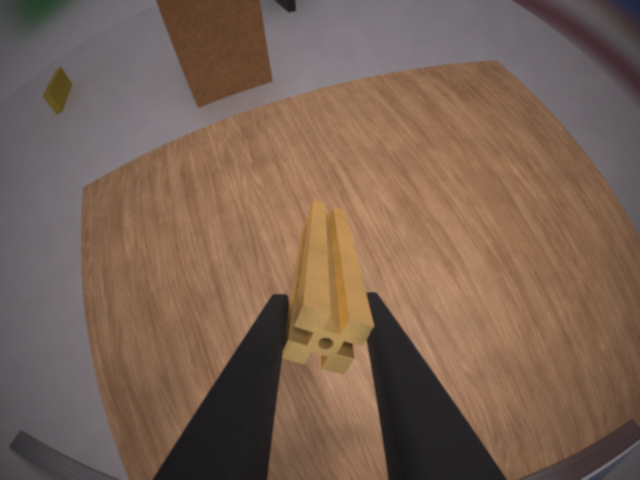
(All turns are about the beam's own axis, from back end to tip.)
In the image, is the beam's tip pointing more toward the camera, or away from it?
away
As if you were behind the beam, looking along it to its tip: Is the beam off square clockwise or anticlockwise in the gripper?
clockwise
